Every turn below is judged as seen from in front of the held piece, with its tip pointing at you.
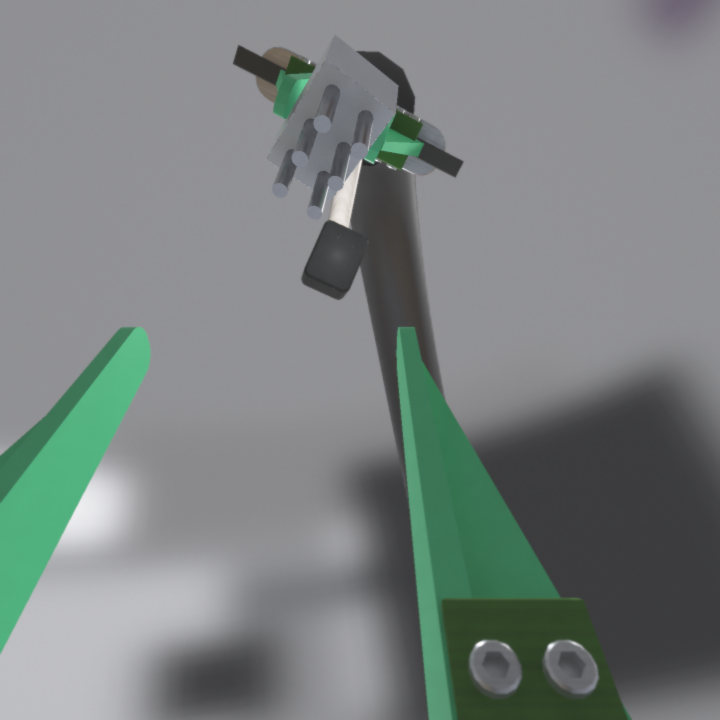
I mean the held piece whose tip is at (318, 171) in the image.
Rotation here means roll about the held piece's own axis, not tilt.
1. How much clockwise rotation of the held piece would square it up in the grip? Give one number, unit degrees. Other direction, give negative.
-13
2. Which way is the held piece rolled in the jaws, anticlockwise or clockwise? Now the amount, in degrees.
clockwise, 13 degrees
